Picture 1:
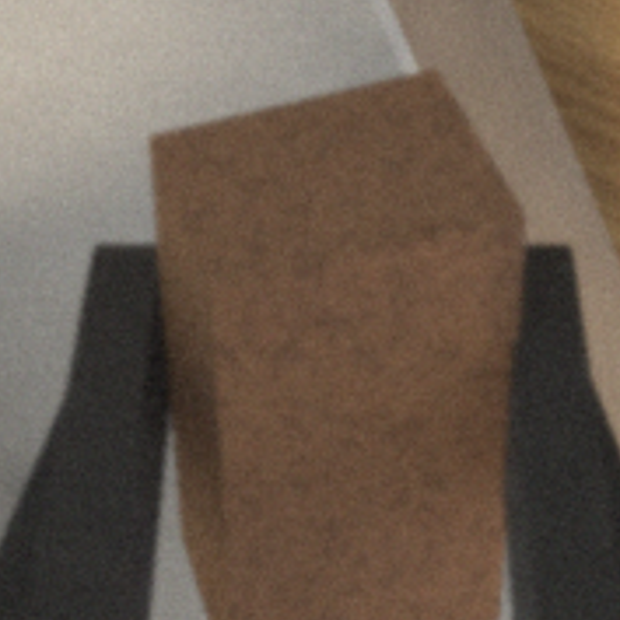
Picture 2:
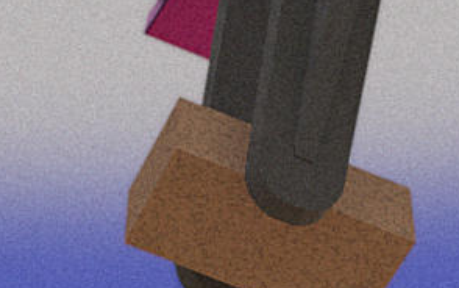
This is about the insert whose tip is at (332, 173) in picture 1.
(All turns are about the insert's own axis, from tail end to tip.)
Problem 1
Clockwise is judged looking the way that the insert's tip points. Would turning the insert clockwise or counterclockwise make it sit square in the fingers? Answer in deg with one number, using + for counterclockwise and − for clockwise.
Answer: 20

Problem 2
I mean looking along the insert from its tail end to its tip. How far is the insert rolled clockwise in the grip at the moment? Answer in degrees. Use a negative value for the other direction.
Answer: 20

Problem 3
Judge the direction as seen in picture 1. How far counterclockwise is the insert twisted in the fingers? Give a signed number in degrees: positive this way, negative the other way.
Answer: 20

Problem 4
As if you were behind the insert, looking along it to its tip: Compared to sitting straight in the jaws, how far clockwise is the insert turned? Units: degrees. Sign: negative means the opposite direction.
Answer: 20
